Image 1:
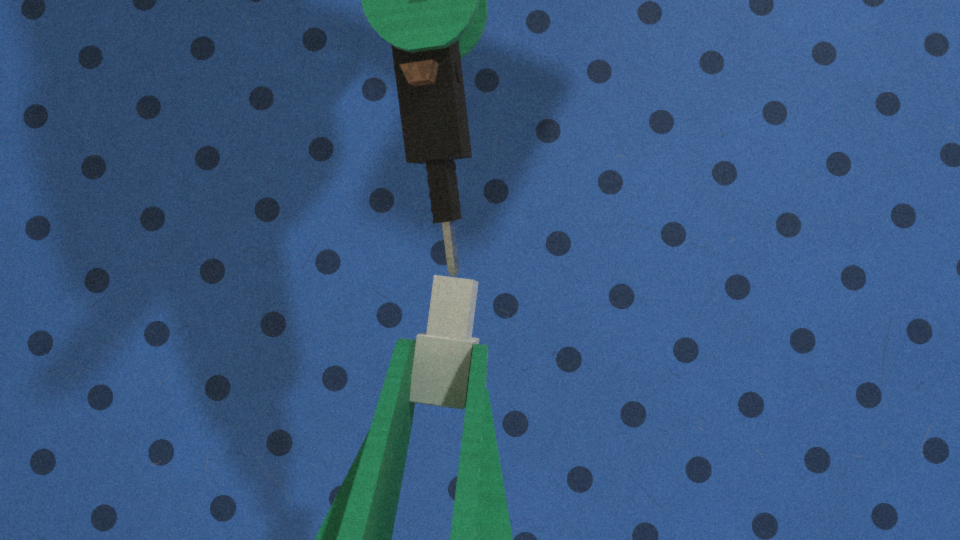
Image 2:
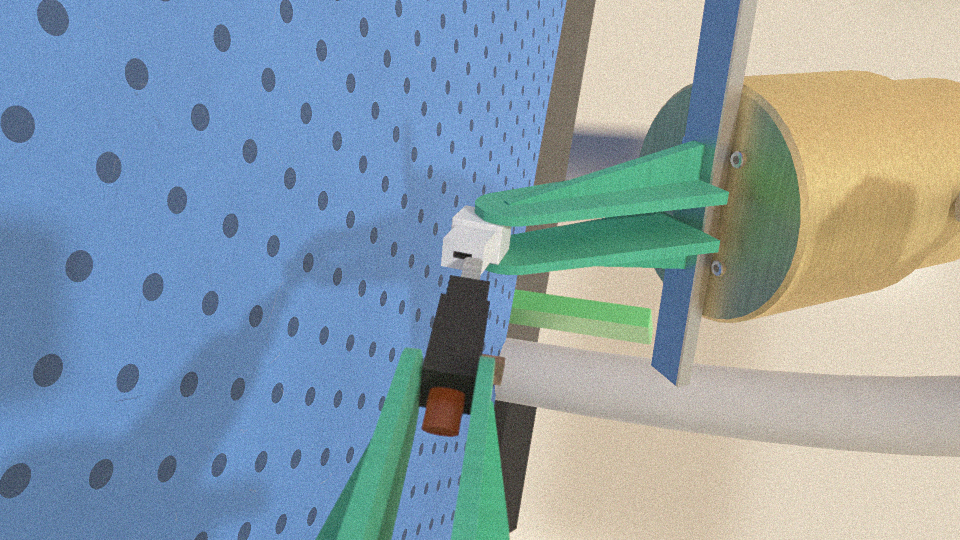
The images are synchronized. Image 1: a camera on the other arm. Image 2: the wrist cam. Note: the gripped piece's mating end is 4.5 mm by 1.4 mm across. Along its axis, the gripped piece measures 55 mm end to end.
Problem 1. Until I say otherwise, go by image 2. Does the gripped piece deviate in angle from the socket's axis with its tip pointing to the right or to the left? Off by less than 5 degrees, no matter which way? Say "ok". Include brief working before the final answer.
Tip at (474, 259)
50 mm back along its center line: (444, 410)
If it were straight, that would be at (397, 353)
The difference has a component of 41.1 px to the right
At about 5.23 px/mm, that's 41.1 / 5.23 = 7.9 mm
Its tail end leans asin(7.9 / 50) = 9° that way, so its tip points to the left
Answer: left

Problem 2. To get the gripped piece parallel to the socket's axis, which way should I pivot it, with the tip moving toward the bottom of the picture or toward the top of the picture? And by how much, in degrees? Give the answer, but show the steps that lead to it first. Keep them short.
Tip at (474, 259)
50 mm back along its center line: (444, 410)
If it were straight, that would be at (397, 353)
The difference has a component of 57.1 px toward the bottom of the picture
At about 4.8 px/mm, that's 57.1 / 4.8 = 11.9 mm
Its tail end leans asin(11.9 / 50) = 14° that way, so its tip points toward the top of the picture
Answer: 14 degrees down

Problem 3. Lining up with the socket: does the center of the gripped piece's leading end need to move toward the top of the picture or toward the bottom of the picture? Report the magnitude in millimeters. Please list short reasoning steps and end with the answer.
Tip at (474, 259), socket at (462, 255)
Gap along the axis ≈ 0.6 mm
Pushed straight in, it lands at (474, 258)
Its miss has a component of 1.8 px toward the bottom of the picture
Scale that way ≈ 3.82 px/mm
Offset = 1.8 / 3.82 = 0.5 mm
Answer: 0.5 mm up
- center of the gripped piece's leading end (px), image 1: (454, 274)
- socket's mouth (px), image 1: (457, 278)
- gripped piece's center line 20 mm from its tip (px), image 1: (441, 169)
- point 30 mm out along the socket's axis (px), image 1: (476, 128)
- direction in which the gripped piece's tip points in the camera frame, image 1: [0.12, 0.99, 0.11]
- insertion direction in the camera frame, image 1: [-0.12, 0.99, -0.04]
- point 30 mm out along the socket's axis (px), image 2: (420, 303)
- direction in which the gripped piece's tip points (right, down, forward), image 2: [0.10, -0.57, 0.81]
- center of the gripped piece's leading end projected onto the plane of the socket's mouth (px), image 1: (454, 277)

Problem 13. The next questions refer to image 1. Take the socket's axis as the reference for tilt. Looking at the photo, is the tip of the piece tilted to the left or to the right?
To the right.

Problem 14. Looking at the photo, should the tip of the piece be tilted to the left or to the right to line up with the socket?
To the left.
